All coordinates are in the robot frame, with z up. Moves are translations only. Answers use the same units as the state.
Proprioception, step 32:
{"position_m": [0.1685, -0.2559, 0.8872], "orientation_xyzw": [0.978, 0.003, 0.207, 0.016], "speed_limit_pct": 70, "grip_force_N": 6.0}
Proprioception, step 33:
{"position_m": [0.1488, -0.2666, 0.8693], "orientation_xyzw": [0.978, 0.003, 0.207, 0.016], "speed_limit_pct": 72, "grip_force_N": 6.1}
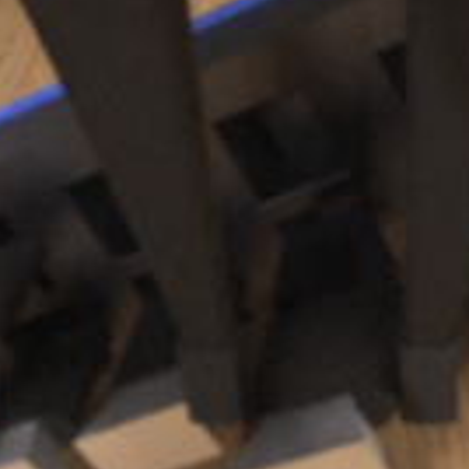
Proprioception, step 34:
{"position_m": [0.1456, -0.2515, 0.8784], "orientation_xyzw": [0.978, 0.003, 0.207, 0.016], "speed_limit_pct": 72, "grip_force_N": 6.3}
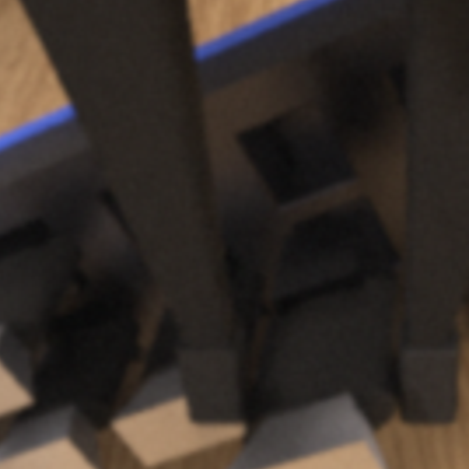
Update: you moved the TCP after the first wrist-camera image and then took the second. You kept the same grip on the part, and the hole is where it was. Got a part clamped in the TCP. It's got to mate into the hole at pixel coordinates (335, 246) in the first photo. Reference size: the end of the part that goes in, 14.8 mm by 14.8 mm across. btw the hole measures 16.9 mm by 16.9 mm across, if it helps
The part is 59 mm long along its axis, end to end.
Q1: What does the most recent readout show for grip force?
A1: 6.3 N
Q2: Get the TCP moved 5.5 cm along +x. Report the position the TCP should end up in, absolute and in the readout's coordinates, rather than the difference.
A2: [0.2006, -0.2515, 0.8784]
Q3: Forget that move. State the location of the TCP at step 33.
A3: [0.1488, -0.2666, 0.8693]
